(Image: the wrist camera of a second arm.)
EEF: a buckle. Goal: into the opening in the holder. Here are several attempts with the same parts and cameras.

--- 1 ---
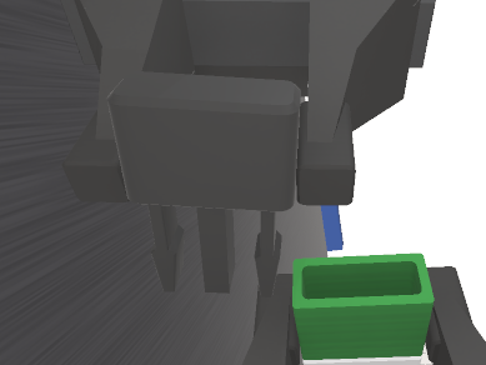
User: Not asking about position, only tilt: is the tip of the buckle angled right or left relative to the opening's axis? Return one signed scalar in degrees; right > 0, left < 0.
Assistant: -9.0
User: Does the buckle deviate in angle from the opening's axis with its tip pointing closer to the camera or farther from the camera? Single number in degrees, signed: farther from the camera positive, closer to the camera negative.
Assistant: -6.6
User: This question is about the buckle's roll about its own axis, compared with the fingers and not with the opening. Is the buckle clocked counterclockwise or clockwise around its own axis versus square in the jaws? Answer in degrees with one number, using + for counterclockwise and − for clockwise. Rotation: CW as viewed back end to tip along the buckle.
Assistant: -0.1
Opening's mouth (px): (360, 279)
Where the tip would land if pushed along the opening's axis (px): (224, 290)

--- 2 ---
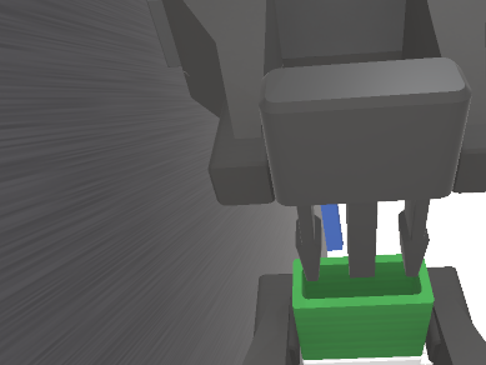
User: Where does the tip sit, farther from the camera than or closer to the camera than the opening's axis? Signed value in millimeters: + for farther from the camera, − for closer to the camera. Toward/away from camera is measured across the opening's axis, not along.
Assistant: 0.0
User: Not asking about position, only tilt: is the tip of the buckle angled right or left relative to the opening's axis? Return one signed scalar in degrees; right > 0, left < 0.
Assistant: 0.0
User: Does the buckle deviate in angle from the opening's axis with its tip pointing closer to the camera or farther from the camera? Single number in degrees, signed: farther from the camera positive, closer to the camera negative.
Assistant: 0.0
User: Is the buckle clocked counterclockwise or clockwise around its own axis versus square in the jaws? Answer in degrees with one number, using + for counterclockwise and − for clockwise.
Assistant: 0.0
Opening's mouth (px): (360, 279)
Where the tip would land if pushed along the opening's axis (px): (360, 279)

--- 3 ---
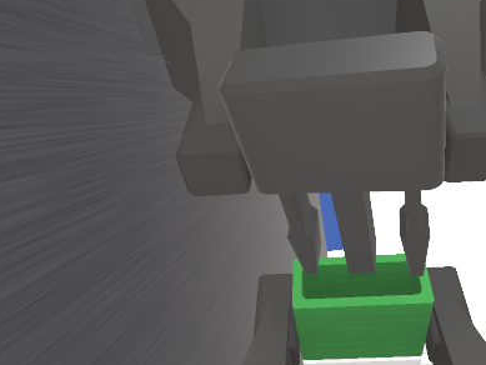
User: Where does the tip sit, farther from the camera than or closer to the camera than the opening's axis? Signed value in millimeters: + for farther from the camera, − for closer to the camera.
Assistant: -2.4
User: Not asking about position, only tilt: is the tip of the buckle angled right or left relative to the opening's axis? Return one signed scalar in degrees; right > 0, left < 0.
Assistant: 6.5
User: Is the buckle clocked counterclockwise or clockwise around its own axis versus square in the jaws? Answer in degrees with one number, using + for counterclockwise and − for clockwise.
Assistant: -8.1
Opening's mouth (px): (360, 279)
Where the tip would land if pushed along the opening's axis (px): (362, 290)

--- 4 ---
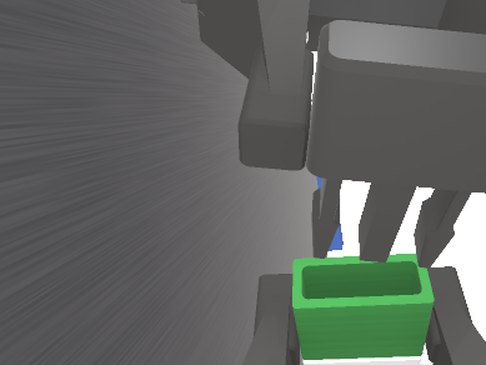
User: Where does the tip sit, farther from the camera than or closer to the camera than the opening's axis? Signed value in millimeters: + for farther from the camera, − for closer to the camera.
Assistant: -0.8
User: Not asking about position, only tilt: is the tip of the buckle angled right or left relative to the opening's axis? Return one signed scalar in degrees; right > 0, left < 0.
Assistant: -9.4
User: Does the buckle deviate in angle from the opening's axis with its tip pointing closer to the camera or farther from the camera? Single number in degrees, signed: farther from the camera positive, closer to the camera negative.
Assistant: 3.1
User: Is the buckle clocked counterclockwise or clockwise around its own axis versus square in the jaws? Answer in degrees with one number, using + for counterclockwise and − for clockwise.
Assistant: 0.0
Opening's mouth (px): (360, 279)
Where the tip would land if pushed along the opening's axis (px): (369, 283)

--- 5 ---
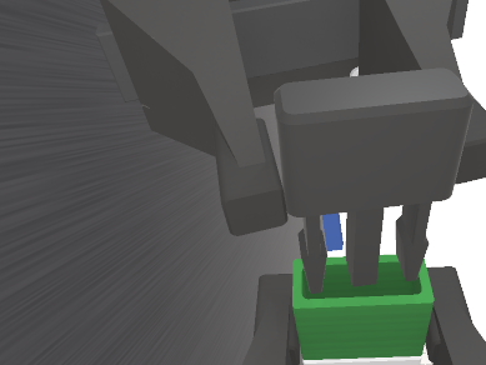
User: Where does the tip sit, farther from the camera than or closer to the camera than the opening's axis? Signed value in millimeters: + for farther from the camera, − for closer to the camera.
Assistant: 0.0
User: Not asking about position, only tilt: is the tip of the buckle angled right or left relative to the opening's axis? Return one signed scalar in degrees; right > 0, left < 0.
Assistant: -2.0
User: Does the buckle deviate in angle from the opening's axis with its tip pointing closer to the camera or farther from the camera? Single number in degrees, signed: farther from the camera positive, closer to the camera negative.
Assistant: -2.8
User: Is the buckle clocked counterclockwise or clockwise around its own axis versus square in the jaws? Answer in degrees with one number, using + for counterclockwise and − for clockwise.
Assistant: -6.1
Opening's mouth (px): (360, 279)
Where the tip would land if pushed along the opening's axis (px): (360, 279)

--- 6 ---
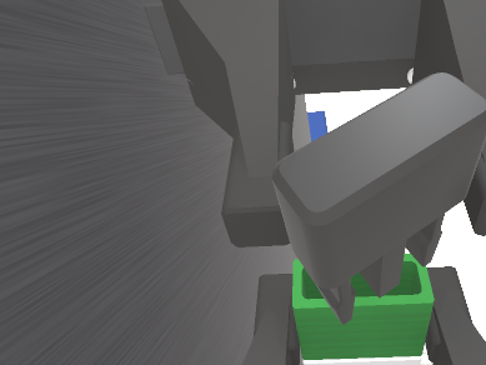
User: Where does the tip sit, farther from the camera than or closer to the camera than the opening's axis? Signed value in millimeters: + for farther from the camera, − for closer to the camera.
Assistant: -2.6
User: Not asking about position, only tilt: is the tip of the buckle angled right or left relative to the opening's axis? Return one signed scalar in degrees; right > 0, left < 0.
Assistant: 0.1
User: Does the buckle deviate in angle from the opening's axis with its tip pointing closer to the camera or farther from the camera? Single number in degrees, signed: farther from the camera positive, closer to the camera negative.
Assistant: 10.2
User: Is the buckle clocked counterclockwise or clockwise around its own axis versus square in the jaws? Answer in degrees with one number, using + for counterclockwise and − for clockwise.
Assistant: 31.7
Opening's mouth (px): (360, 279)
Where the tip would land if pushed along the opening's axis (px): (376, 292)
